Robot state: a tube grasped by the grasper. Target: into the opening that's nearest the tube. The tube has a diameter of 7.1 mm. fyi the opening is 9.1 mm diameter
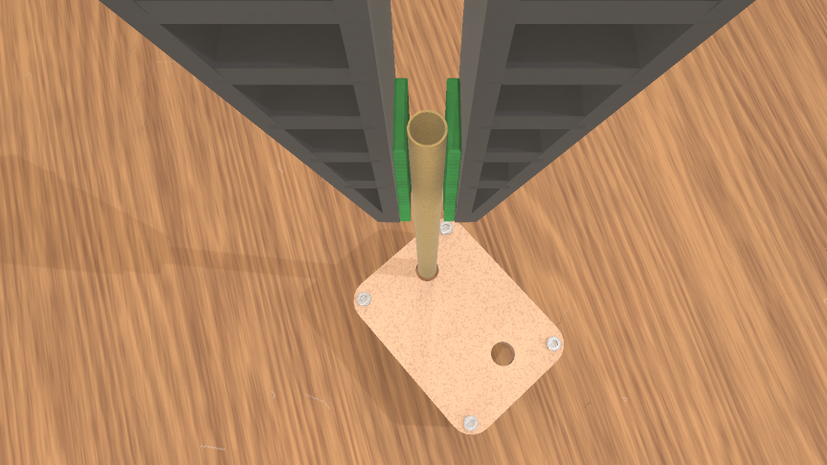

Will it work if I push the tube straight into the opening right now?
Yes. It's lined up and straight, so guide it straight in.
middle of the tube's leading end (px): [427, 269]
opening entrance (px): [427, 269]
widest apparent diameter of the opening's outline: 23 px
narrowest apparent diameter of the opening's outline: 22 px
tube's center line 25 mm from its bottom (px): [427, 256]
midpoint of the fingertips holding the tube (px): [427, 190]
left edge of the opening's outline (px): [415, 269]
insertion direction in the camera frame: [0.00, 0.27, 0.96]
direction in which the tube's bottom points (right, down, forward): [0.00, 0.27, 0.96]
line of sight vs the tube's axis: 11°

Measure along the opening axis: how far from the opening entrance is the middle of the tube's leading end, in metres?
Hard to tell from nearly end-on: probably 0.0000 to 0.0160 m. A look from the side would settle it.
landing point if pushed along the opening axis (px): [427, 269]
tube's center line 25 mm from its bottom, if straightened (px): [427, 256]
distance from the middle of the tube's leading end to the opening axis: 0.0000 m
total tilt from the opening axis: 0°
